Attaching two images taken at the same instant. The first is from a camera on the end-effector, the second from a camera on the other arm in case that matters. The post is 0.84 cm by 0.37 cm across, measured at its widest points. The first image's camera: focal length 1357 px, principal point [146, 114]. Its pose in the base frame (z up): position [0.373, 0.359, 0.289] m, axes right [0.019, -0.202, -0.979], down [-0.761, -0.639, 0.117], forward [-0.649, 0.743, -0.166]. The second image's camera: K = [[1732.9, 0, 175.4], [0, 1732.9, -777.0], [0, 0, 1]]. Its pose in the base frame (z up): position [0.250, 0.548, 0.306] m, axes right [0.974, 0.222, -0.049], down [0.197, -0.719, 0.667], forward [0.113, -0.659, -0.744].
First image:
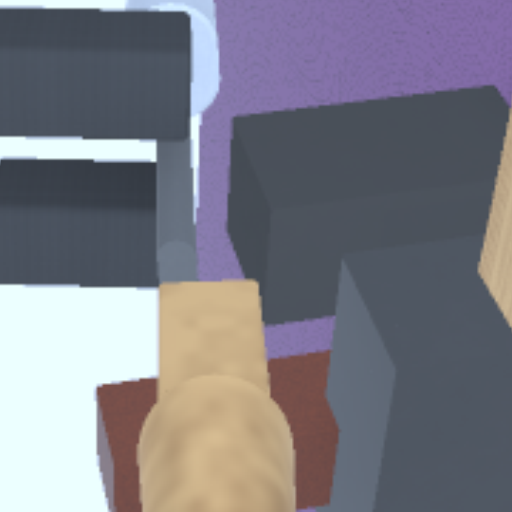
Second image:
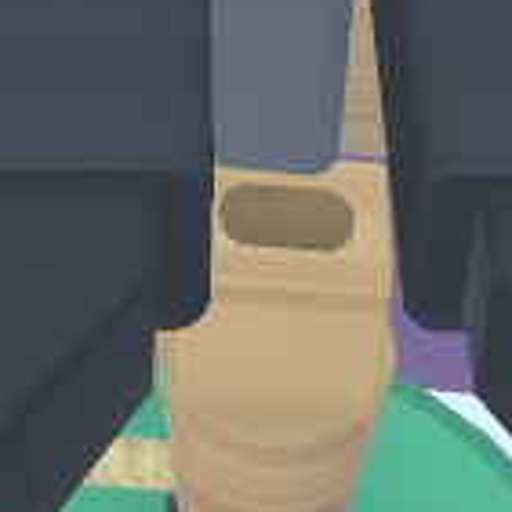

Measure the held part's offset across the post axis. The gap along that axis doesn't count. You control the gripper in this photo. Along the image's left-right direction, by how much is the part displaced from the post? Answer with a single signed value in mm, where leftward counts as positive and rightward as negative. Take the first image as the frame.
-2.6 mm
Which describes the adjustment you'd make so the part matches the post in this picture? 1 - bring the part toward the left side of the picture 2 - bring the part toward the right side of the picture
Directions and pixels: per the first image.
1
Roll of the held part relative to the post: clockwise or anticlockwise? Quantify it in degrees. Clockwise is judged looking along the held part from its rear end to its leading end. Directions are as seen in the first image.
1.7° clockwise
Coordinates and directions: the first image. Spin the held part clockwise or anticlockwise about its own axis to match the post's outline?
anticlockwise
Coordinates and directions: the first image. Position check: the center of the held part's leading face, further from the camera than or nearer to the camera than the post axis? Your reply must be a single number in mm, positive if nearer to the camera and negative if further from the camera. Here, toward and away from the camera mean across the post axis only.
1.5
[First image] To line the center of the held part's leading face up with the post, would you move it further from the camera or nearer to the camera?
further
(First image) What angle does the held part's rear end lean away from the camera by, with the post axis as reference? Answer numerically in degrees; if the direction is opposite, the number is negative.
0.6
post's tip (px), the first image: [178, 277]
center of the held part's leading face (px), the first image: [209, 341]
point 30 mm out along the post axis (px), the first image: [184, 505]
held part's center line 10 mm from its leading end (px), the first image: [213, 419]
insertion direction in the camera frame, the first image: [0.00, -0.47, 0.88]
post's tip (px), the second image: [268, 140]
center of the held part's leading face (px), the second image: [286, 217]
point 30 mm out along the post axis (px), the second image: [251, 409]
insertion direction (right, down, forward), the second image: [0.01, -0.87, -0.50]
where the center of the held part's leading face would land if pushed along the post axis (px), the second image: [294, 100]
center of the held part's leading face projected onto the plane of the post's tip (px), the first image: [205, 263]
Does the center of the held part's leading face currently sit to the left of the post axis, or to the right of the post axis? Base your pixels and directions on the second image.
right
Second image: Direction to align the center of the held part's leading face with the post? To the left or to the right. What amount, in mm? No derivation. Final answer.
1.4 mm left
